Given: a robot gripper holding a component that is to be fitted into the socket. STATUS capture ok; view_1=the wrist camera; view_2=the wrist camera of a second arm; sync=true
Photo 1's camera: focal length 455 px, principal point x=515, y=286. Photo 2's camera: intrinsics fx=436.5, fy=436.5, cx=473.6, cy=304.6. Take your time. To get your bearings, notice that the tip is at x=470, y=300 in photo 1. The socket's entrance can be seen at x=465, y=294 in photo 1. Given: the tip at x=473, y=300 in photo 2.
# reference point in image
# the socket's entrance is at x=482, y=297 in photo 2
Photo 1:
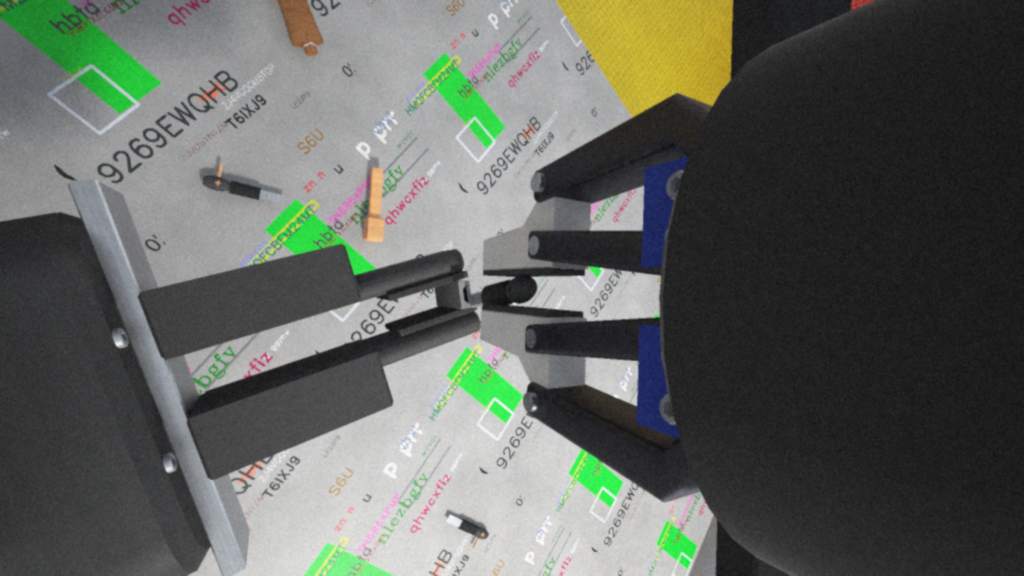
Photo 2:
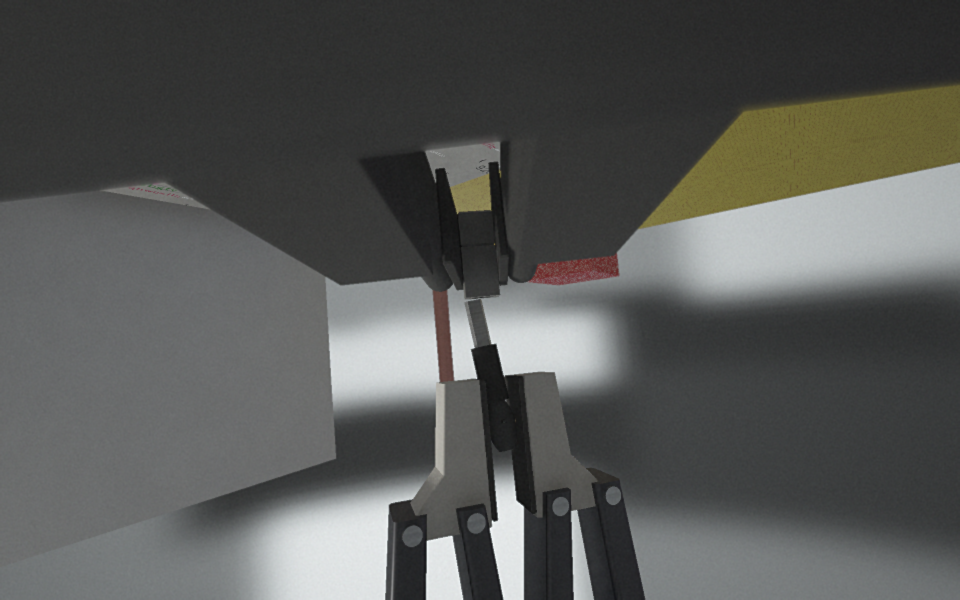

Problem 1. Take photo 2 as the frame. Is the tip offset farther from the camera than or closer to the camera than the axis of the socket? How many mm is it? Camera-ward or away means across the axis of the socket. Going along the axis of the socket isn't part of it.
farther, 1.2 mm
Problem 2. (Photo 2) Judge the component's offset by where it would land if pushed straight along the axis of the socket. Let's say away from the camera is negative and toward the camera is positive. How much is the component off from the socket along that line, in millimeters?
-1.2 mm
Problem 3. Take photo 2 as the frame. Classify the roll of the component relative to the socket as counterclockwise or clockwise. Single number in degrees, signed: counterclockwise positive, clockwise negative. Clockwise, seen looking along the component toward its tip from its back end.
-11
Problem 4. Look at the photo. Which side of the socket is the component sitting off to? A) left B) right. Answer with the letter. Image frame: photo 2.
A
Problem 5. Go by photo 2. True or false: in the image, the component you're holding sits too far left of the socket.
True
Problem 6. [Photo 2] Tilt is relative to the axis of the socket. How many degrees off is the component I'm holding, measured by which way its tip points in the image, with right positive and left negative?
-7°
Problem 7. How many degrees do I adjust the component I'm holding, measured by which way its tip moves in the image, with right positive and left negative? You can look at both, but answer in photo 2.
7°
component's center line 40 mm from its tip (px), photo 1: x=531, y=287
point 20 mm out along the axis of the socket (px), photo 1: x=492, y=296
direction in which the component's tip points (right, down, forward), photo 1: [-0.49, 0.12, 0.86]
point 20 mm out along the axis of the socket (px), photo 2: x=489, y=371
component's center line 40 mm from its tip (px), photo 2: x=506, y=446
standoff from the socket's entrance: 0.4 mm
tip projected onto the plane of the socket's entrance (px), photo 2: x=473, y=298
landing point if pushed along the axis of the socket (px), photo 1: x=470, y=300
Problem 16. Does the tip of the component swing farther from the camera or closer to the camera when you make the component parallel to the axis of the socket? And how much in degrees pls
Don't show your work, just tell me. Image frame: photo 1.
closer, 2 degrees
